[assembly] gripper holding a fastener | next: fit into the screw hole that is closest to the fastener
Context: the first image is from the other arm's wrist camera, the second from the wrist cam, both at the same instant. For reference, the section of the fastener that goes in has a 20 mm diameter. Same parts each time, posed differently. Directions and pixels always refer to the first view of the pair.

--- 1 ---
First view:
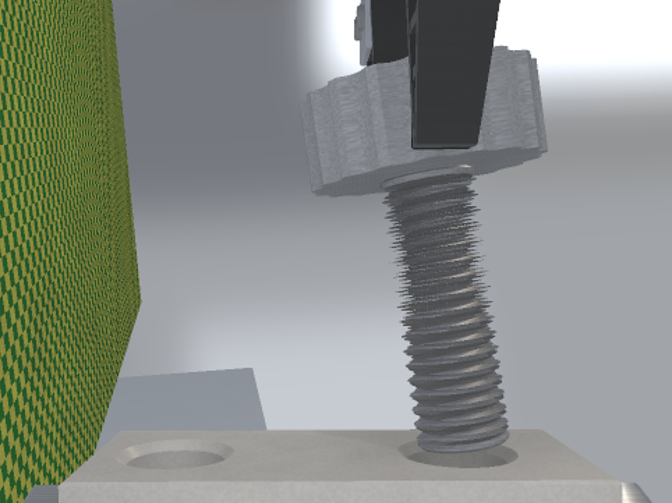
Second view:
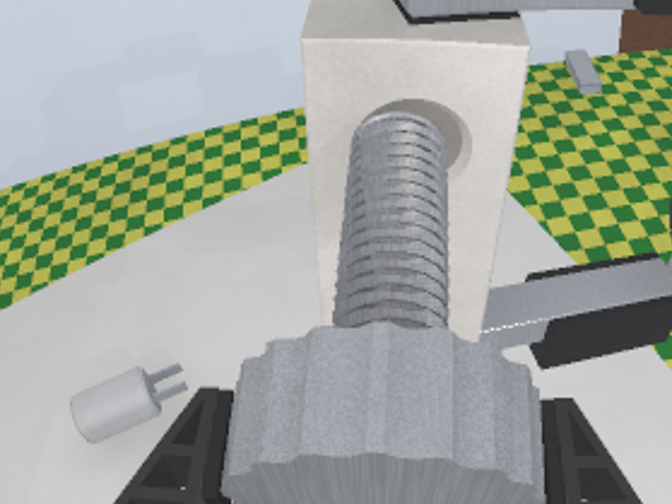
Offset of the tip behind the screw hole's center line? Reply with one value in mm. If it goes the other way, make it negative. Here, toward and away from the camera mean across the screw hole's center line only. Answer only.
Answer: 3.4
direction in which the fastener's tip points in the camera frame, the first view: [0.15, 0.99, 0.07]

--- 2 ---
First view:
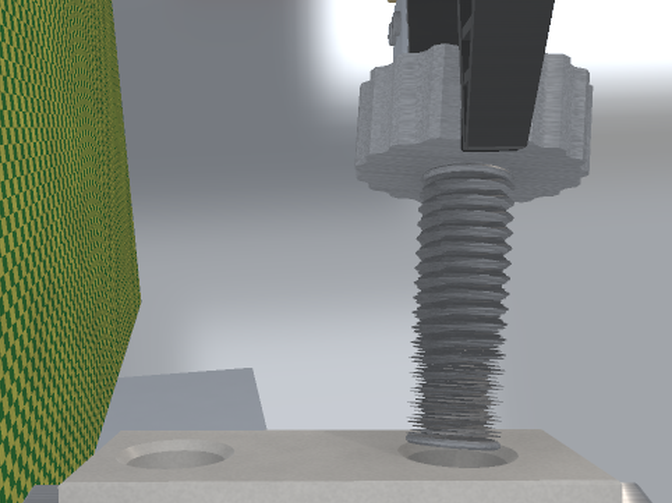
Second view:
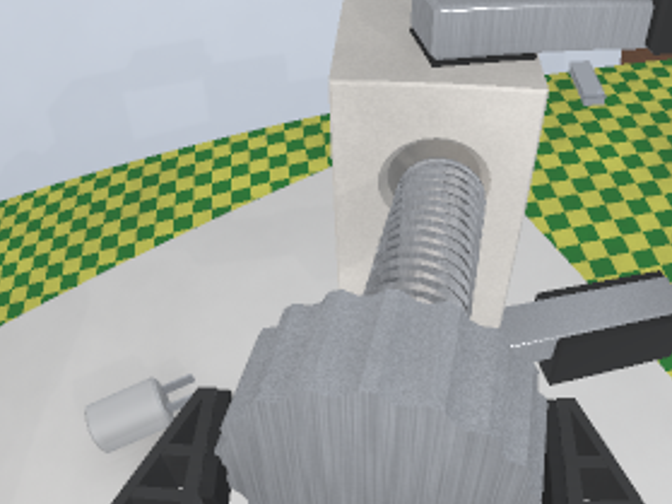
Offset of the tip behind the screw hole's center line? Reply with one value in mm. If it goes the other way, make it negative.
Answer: -1.9
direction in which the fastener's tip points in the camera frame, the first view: [-0.07, 0.99, -0.07]

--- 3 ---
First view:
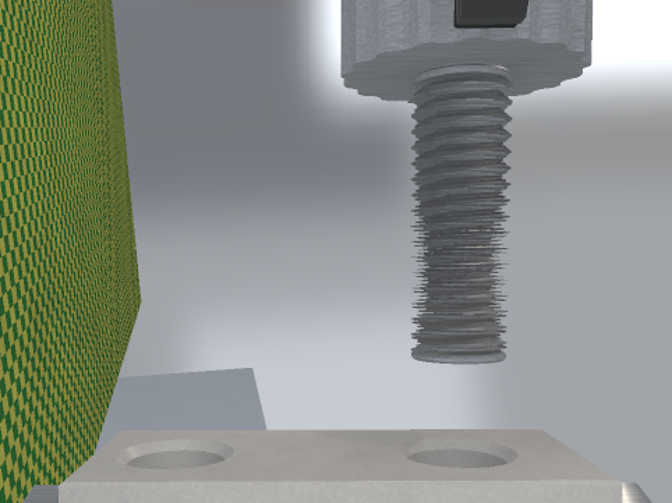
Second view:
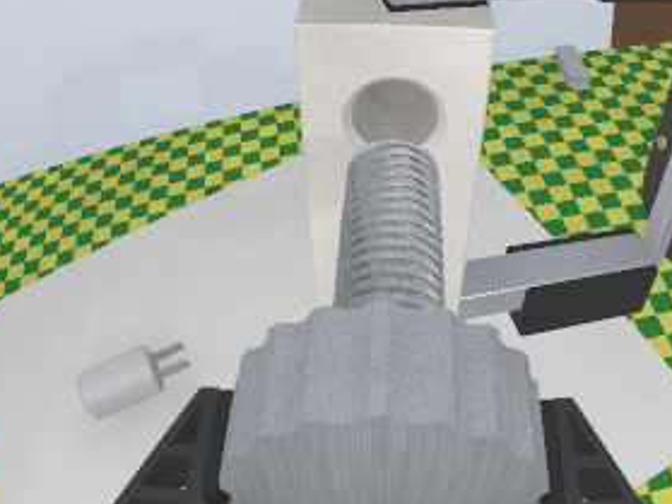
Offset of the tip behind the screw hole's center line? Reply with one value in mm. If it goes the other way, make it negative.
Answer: 0.0
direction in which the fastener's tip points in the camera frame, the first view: [0.01, 1.00, 0.09]

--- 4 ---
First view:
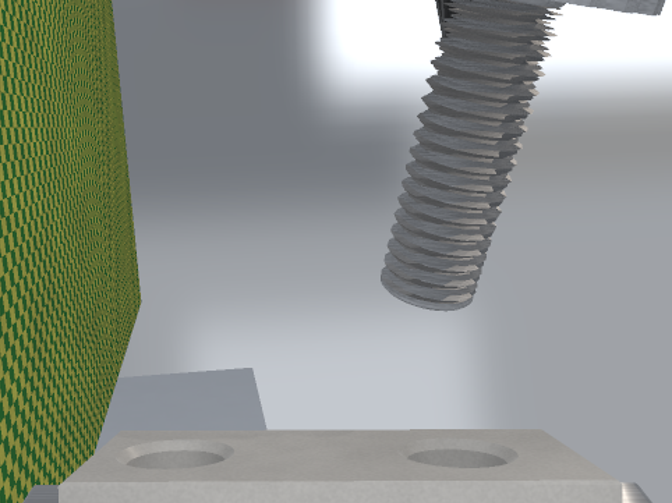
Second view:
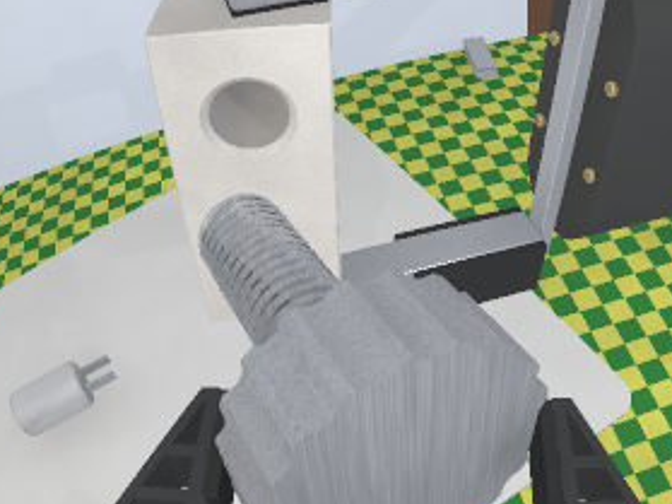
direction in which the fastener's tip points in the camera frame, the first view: [-0.15, 0.85, 0.50]

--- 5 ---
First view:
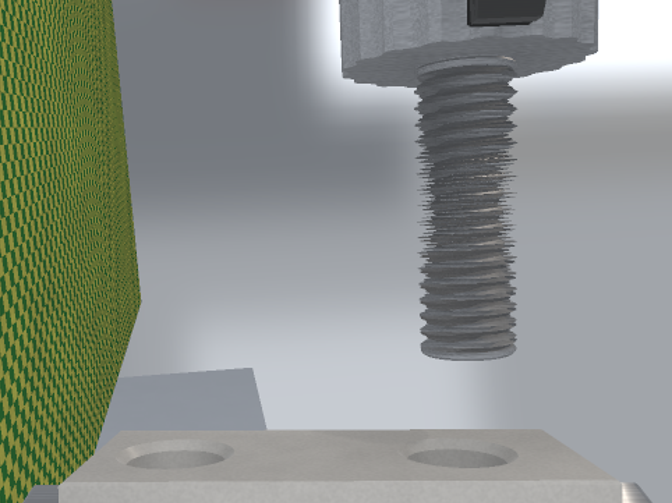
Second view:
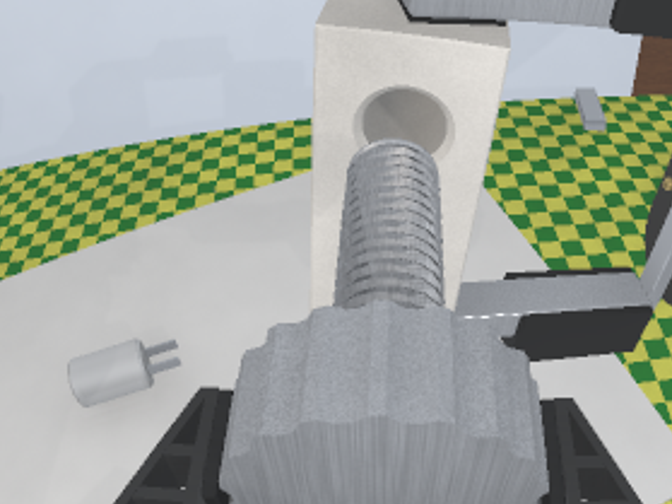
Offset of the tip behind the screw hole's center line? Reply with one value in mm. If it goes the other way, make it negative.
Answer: 1.3
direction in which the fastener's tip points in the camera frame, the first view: [0.05, 0.98, 0.17]
